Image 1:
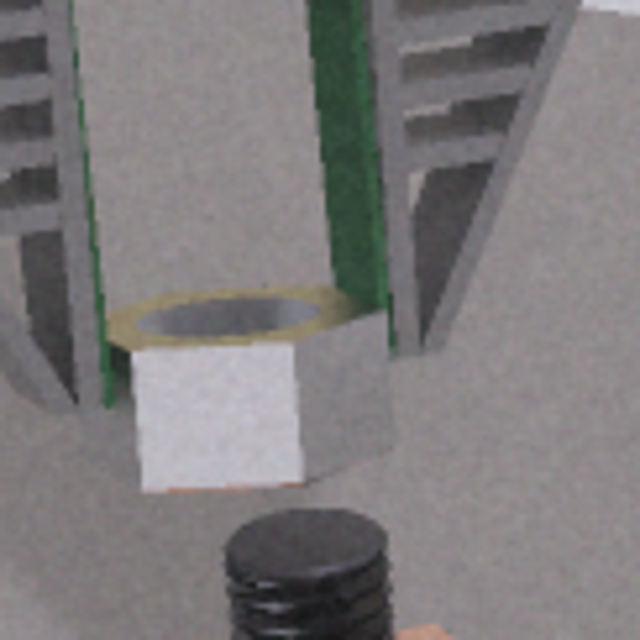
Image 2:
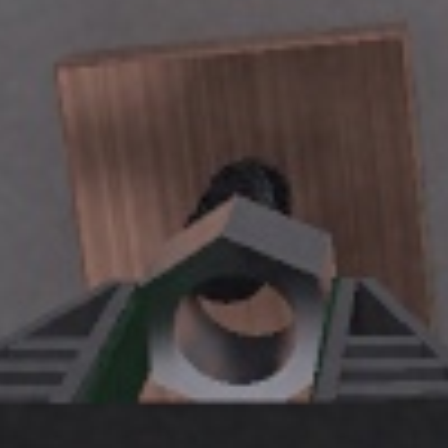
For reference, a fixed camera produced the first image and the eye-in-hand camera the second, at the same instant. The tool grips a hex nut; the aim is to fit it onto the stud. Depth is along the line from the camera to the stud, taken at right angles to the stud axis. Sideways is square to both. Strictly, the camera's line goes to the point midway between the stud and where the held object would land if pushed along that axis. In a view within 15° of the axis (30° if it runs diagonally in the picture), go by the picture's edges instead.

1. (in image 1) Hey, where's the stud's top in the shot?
(304,538)
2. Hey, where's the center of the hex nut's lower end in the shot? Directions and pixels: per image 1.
(239,459)
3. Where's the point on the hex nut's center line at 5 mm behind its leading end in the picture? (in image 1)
(233,375)
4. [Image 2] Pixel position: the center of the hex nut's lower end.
(252,283)
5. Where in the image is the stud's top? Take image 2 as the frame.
(224,257)
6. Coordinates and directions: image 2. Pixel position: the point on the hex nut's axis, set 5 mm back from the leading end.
(242,310)
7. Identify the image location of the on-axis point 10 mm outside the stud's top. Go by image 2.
(209,292)
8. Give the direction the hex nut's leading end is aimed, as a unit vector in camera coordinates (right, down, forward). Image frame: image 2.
[0.03, -0.31, 0.95]
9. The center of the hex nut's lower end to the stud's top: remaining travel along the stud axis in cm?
0.55 cm
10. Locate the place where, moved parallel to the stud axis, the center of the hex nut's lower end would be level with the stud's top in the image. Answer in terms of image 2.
(258,265)
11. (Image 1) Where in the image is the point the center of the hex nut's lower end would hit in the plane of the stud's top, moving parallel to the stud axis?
(247,544)
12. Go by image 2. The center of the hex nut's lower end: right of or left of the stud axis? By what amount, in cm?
0.33 cm right
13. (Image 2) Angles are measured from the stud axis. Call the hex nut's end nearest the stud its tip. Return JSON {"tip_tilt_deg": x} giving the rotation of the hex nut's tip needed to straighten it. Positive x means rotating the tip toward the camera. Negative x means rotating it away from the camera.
{"tip_tilt_deg": -10}
